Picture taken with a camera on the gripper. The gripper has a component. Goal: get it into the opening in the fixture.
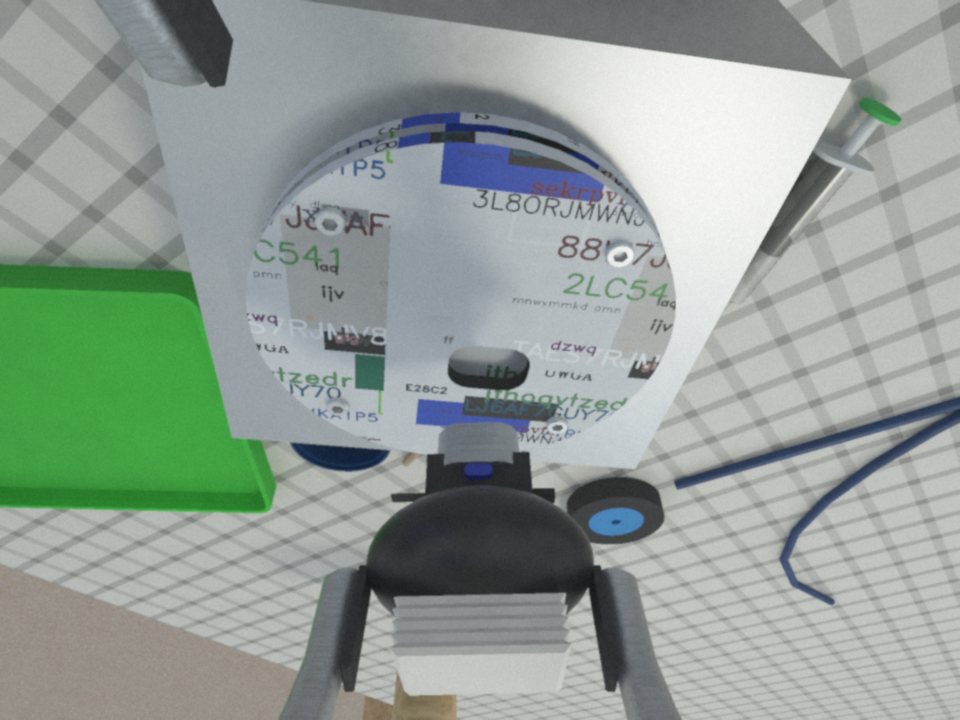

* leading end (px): [478, 439]
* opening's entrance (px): [488, 368]
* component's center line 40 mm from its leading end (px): [481, 619]
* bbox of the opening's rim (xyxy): [447, 345, 530, 390]
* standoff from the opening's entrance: 21.4 mm
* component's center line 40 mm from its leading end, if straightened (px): [478, 619]
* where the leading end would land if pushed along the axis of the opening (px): [478, 369]
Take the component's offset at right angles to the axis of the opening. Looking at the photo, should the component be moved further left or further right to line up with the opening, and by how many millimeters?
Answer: Further right, 2.4 mm
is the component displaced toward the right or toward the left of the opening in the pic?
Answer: toward the left
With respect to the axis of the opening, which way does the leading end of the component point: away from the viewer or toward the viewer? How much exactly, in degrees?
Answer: 0°
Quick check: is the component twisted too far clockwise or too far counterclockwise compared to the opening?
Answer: counterclockwise
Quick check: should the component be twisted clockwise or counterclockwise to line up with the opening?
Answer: clockwise
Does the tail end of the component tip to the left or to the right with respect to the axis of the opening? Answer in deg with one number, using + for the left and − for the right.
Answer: -1
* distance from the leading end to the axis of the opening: 2.4 mm
